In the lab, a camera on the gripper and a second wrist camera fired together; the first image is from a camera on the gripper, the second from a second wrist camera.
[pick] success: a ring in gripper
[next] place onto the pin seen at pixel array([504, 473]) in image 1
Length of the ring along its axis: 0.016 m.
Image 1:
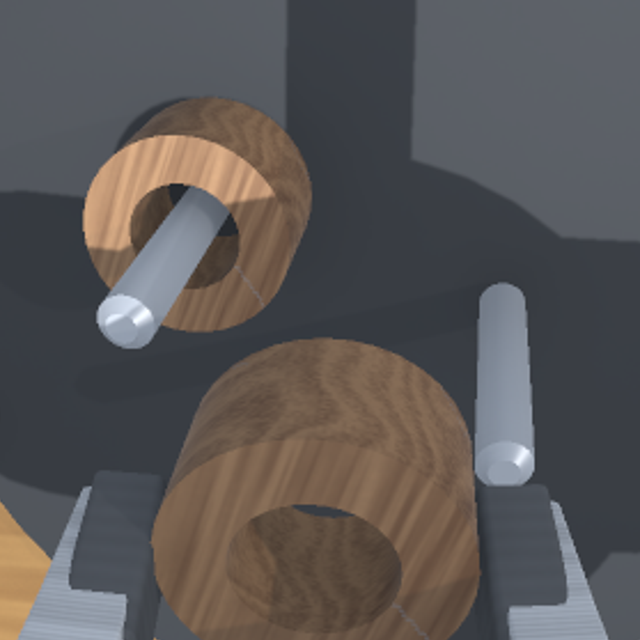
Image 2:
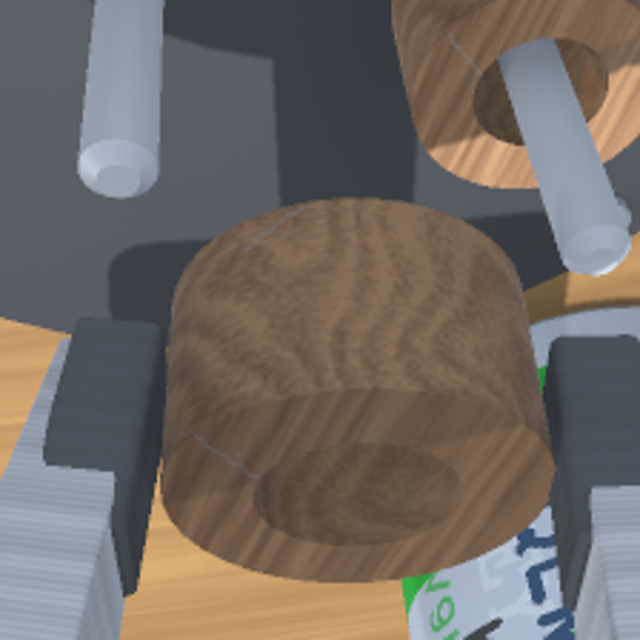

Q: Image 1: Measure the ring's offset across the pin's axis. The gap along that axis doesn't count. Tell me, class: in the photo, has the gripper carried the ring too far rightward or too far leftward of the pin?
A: It has carried it too far leftward.
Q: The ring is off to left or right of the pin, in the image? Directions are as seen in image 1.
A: Left
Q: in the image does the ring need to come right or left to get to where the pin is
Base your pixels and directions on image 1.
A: right
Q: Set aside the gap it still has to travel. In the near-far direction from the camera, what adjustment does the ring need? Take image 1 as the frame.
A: Move it farther from the camera.
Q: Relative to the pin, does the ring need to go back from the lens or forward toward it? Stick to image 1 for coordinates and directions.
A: Back from the lens, 6.1 mm.
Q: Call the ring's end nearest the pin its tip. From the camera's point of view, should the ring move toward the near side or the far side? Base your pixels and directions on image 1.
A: Toward the far side.
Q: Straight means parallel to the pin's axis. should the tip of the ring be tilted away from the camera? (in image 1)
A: no
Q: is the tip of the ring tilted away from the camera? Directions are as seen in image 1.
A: yes
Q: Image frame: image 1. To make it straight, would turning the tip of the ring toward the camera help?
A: Yes
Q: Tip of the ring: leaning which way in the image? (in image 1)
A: Left
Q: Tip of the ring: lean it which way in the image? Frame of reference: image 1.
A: Right
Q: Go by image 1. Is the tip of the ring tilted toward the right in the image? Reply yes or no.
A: no
